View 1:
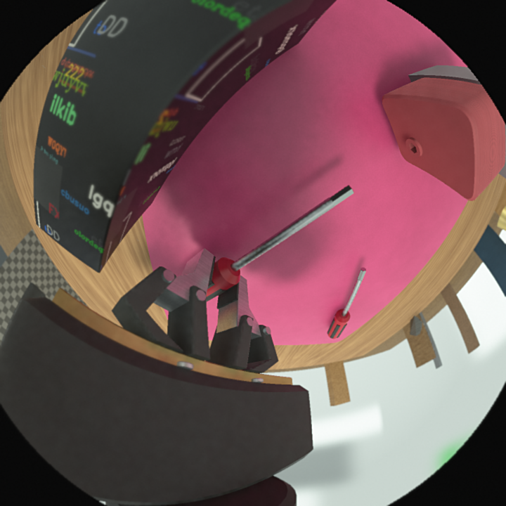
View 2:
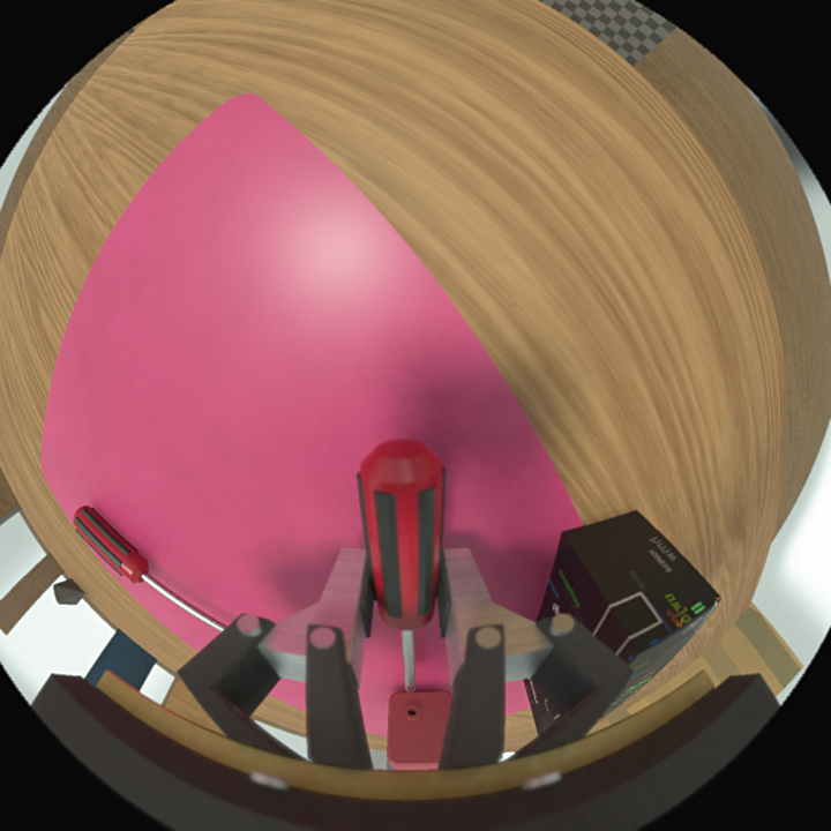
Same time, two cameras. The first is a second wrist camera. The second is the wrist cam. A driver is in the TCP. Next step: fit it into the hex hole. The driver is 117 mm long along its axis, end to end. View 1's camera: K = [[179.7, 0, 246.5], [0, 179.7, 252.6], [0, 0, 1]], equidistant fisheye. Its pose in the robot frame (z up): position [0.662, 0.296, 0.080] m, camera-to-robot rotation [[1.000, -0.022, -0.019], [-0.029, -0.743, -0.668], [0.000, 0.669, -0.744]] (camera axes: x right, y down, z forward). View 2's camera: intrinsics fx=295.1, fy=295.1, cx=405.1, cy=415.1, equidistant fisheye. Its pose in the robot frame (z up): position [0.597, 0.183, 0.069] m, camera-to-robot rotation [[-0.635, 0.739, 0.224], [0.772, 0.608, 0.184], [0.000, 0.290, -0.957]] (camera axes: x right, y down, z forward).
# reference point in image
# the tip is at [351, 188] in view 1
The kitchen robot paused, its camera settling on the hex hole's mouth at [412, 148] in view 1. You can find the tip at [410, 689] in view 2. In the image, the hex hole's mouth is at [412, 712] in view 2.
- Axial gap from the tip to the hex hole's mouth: 37.1 mm
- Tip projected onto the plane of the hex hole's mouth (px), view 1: [411, 149]
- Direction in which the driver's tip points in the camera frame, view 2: [0.03, 0.96, 0.29]
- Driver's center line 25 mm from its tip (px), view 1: [302, 221]
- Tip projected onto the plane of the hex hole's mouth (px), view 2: [409, 709]
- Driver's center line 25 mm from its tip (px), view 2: [409, 668]
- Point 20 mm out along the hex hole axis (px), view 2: [412, 702]
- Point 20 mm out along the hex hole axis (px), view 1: [383, 167]
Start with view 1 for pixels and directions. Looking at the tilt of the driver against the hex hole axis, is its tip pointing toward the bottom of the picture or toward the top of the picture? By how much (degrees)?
1.3° up
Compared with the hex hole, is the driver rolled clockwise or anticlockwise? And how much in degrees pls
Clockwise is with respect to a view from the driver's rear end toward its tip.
Hard to tell from this view: probably between 7.0° clockwise and 29.0° anticlockwise. A closer look or another angle would help.
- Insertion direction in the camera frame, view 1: [0.75, -0.49, -0.44]
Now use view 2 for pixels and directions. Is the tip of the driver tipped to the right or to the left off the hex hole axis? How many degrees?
1.5° right
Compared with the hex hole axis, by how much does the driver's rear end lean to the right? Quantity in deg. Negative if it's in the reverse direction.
-1.5
